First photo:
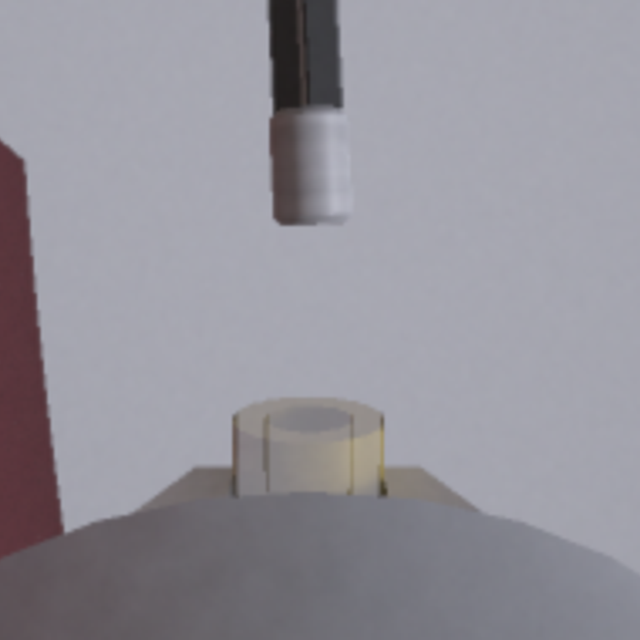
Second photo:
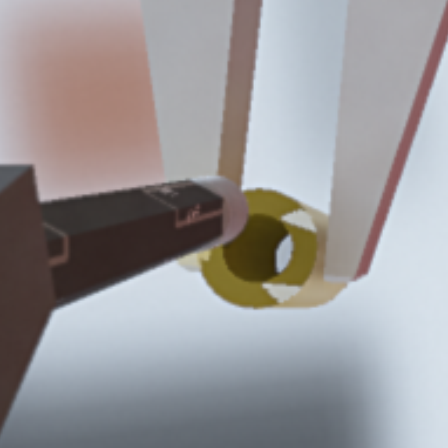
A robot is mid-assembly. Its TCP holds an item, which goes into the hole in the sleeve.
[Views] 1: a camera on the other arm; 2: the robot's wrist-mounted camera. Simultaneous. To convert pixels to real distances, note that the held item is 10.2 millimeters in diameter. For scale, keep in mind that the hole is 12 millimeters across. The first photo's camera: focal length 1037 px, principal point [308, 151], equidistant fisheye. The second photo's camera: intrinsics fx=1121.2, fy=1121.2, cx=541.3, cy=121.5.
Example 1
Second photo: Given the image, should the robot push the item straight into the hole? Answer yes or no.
No. Tilt the item's tail end 2.4° to the left and 8.5° toward the top of the picture, pivoting on its leading end. Move the item 0.43 cm toward the bottom of the picture. Then slide it straight in.
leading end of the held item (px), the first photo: [313, 224]
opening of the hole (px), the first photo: [308, 418]
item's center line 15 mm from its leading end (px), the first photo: [307, 108]
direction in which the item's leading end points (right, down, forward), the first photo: [0.05, 0.99, -0.09]
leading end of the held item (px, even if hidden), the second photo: [214, 209]
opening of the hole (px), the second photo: [257, 248]
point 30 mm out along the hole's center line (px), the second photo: [210, 237]
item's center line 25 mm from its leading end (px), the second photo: [170, 222]
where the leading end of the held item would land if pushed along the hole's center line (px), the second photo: [257, 223]
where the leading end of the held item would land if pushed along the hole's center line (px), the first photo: [312, 428]
